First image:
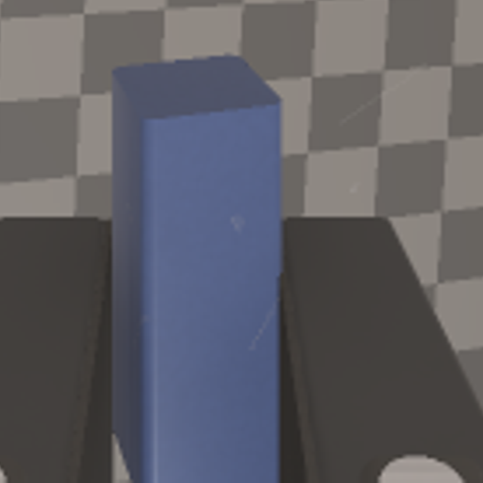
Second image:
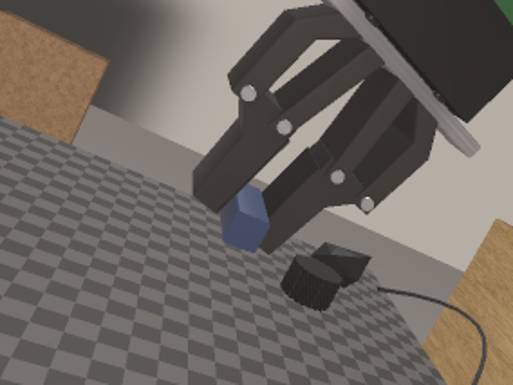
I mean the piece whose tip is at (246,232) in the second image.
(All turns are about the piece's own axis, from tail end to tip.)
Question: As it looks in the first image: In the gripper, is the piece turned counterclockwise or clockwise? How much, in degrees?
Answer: Counterclockwise, 17°
